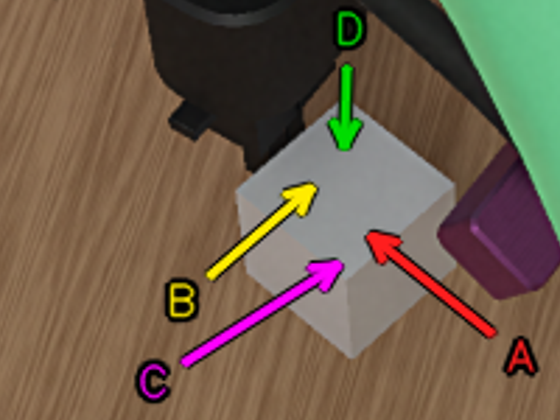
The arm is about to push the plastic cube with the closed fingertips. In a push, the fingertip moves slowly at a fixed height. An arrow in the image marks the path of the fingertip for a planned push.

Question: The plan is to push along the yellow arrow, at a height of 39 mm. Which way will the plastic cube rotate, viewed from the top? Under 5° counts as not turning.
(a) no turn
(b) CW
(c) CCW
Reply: b
